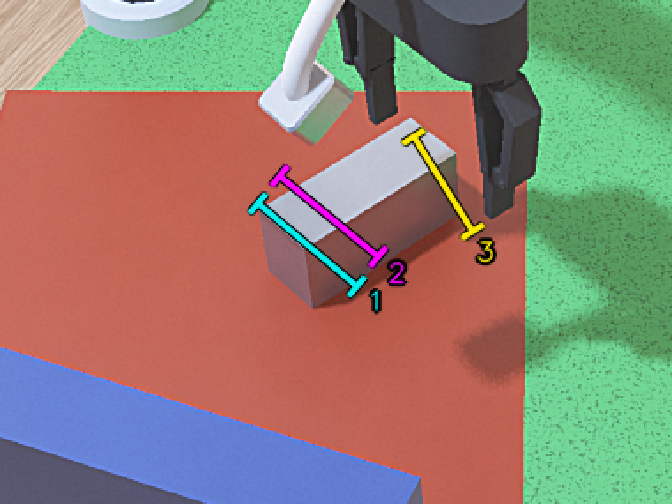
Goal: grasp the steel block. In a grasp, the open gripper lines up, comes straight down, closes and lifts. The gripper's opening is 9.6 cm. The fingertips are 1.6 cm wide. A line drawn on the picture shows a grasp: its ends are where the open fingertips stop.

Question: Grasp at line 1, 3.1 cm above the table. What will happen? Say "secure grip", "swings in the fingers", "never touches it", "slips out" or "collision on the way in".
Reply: swings in the fingers
